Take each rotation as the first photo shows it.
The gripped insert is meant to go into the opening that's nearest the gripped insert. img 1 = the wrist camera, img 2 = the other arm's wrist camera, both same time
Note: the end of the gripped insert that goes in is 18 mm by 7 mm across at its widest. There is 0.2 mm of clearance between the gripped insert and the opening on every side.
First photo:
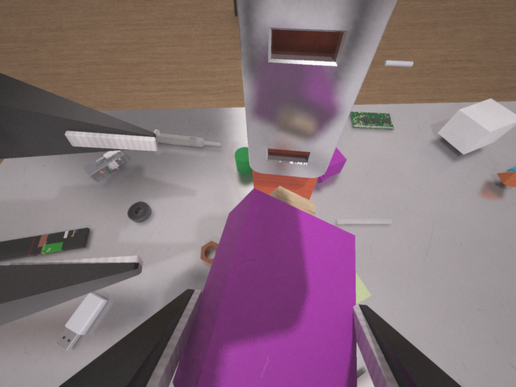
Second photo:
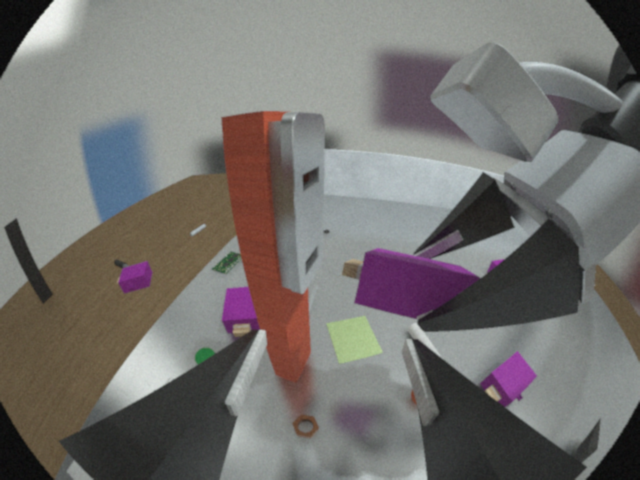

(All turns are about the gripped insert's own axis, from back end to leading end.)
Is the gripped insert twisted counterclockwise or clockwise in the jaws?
clockwise

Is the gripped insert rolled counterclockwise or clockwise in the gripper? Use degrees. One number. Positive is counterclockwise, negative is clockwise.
-27
